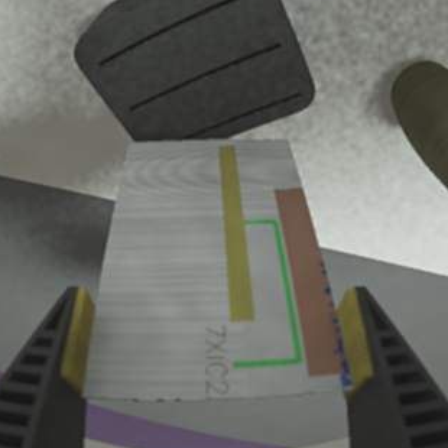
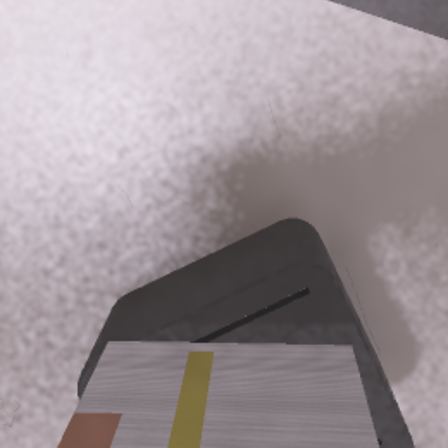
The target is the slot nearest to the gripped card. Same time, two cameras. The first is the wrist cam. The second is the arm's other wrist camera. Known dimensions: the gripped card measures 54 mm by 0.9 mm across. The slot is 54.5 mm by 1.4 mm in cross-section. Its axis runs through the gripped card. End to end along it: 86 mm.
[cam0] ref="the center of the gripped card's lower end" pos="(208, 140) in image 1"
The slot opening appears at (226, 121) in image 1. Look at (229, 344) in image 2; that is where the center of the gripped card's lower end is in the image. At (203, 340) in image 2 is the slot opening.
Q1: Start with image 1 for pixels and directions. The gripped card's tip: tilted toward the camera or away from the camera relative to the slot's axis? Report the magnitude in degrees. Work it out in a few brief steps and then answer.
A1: If it were straight, the gripped card would be seen about 36° from end-on
It's seen about 34° from end-on
Its rear end leans 36 - 34 = 2° toward the camera, so its tip points away from the camera
Answer: Away, 2 deg
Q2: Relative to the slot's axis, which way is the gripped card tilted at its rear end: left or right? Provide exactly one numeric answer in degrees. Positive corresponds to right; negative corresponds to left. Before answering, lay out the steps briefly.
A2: Tip at (208, 140)
50 mm back along its center line: (213, 256)
If it were straight, that would be at (206, 260)
The difference has a component of 7.0 px right
At about 4.08 px/mm, that's 7.0 / 4.08 = 1.7 mm
Its rear end leans asin(1.7 / 50) = 2° that way, so its tip points left
Answer: 2
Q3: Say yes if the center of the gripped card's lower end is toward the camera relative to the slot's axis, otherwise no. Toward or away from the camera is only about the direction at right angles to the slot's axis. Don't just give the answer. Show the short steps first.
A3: Image 1: tip at (208, 140), slot at (226, 121)
Image 2: tip at (229, 344), slot at (203, 340)
Let g be the gap along the axis, d the offset away from image 1's camera, and s the offset to the right in image 1
s ≈ -6.1 mm
In image 1 it looks 6.0 mm out along the axis: 0.54 g + 0.84 d + 0.03 s = 6.0
In image 2 it looks 0.2 mm out along the axis: 0.44 g - 0.89 d + 0.12 s = 0.2
Solving: g = 7.4 mm, d = 2.6 mm
Answer: No
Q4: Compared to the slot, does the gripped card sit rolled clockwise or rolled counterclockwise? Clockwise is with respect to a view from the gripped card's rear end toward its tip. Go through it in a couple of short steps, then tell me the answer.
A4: Across its tip, its midline runs from (133, 143) to (284, 139)
Matched to the slot, that would run from (144, 168) to (279, 112)
So it's rolled about 25° clockwise
Answer: Clockwise
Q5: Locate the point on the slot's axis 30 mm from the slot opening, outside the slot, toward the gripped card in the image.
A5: (228, 178)
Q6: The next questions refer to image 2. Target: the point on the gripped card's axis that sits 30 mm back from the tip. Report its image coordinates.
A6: (220, 433)
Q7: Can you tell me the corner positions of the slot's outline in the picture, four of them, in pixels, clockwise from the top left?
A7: (100, 386), (304, 289), (306, 294), (103, 391)
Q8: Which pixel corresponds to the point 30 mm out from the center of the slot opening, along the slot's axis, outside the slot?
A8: (194, 417)
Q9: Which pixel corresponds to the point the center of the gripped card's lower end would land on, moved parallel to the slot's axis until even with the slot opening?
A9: (230, 329)
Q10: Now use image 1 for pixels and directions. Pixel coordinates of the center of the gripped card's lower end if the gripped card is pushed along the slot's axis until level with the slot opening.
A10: (209, 128)
